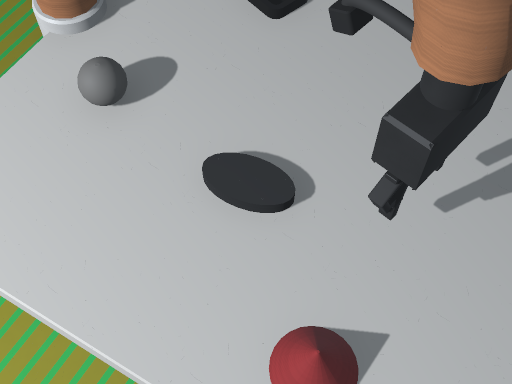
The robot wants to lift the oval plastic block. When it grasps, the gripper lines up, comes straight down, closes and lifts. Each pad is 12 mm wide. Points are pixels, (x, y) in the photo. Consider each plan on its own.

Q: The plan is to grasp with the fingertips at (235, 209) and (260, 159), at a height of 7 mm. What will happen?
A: It's held firmly, and lifts cleanly.

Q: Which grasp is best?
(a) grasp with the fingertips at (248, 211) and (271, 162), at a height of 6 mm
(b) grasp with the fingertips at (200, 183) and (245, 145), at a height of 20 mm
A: (a)

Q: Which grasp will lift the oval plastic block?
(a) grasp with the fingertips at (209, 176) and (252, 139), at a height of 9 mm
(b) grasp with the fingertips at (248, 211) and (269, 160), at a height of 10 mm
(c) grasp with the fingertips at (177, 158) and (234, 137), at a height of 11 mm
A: (b)

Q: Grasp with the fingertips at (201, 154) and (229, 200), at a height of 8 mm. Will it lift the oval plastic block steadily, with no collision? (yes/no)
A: no

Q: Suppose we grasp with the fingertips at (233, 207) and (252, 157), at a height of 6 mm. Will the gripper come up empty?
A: No.

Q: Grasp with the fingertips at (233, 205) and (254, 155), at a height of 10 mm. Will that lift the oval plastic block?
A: Yes

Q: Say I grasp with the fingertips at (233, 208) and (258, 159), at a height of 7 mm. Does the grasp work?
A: Yes.
